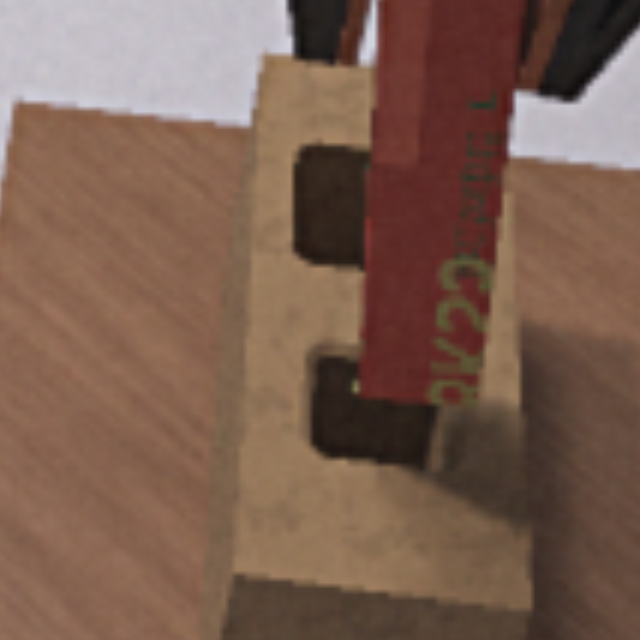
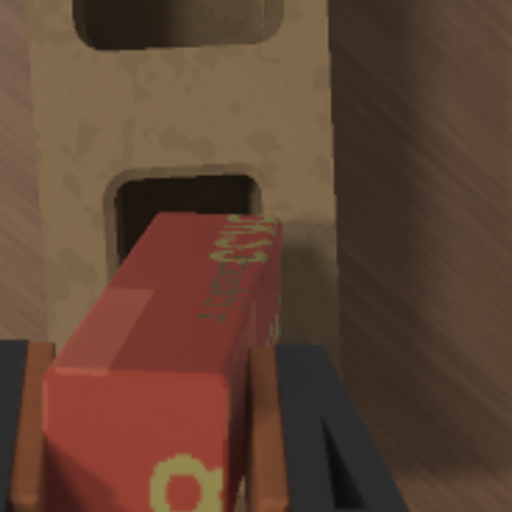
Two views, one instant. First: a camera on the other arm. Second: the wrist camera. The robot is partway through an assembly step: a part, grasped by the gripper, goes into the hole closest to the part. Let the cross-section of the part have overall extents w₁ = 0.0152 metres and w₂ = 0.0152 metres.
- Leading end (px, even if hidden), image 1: (421, 357)
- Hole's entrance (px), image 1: (383, 404)
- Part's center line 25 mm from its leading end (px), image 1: (432, 225)
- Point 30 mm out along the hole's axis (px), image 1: (425, 240)
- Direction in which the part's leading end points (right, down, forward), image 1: [0.12, 0.63, 0.77]
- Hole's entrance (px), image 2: (191, 251)
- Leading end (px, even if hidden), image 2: (217, 276)
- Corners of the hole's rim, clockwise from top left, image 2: (112, 181), (261, 173), (268, 320), (121, 328)
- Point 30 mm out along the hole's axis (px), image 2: (196, 277)
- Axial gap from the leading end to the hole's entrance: 11.7 mm
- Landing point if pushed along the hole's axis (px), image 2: (214, 266)
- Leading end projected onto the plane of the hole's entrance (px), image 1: (404, 418)

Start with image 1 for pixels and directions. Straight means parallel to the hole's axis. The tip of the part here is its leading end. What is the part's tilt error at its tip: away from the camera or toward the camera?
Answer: The tip is off by 6° away from the camera.

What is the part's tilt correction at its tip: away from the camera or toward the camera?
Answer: The tip needs 6° toward the camera.

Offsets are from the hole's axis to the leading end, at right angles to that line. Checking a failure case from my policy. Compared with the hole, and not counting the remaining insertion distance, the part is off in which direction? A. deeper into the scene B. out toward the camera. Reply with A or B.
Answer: B

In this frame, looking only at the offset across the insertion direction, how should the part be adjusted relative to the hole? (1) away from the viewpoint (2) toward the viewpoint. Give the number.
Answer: 1

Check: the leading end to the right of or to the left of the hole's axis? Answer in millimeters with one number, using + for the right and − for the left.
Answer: +3.2

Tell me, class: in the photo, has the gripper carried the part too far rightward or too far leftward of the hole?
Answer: It has carried it too far rightward.

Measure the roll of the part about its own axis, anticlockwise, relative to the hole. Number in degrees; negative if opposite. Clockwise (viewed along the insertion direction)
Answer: -4

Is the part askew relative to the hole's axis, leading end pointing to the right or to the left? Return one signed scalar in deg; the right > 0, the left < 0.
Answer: +6

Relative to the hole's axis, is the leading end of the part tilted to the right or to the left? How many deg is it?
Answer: 6° right
